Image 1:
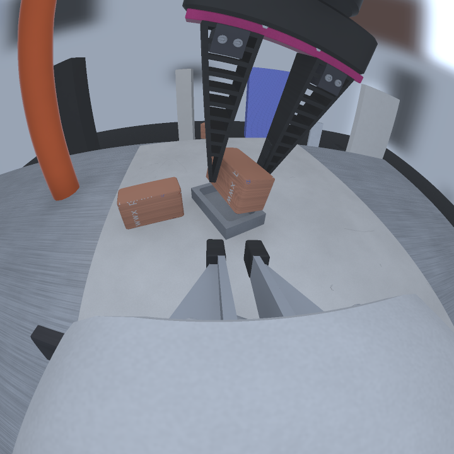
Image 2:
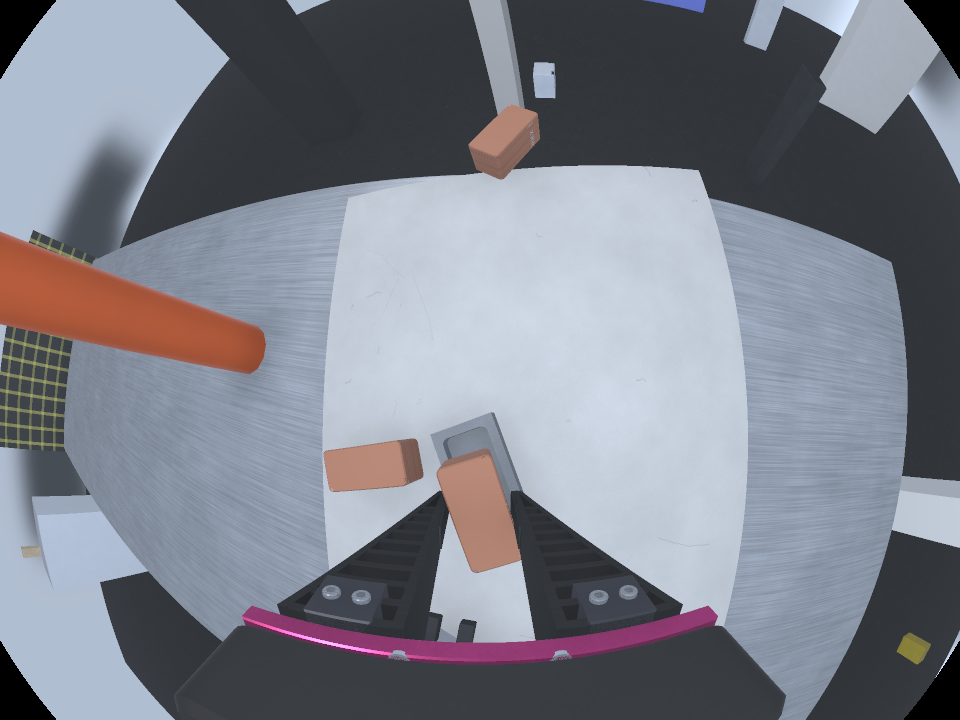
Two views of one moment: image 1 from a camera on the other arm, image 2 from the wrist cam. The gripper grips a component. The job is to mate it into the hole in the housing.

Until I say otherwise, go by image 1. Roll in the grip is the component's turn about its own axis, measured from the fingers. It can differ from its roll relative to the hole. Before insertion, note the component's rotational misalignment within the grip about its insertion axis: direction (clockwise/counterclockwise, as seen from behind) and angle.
Counterclockwise, 18°
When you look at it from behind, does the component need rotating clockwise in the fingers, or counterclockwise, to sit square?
clockwise
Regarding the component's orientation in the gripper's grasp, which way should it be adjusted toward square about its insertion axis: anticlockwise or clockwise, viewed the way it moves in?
Clockwise
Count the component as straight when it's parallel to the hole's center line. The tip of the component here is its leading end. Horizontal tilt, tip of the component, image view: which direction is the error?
Left
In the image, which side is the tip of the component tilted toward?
Left
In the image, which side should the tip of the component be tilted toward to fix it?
Right
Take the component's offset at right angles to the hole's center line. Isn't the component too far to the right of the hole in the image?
Yes
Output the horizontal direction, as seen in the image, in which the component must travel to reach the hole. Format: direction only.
left
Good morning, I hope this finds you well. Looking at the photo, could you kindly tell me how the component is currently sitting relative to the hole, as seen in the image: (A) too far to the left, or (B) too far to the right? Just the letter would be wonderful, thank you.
B
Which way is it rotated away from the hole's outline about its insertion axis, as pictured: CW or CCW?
CW
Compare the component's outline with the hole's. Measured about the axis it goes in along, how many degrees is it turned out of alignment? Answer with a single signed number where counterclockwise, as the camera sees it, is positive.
-2 degrees
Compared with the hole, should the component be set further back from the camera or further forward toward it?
Further back
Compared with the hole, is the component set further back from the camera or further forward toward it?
Further forward
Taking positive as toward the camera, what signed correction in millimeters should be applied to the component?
-10 mm
